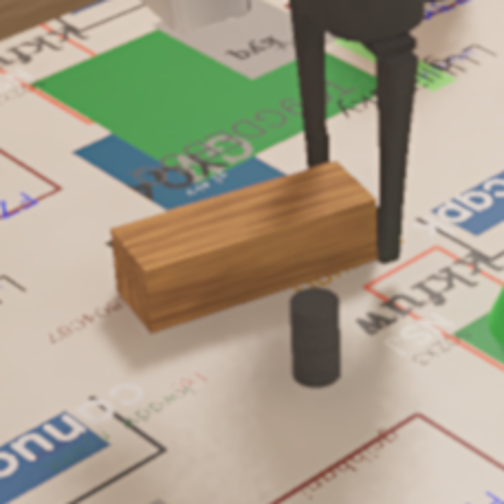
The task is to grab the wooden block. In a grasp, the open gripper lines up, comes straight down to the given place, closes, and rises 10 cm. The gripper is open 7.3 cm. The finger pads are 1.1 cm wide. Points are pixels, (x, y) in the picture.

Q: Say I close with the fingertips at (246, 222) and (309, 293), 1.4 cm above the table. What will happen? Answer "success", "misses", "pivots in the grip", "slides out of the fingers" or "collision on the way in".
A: success
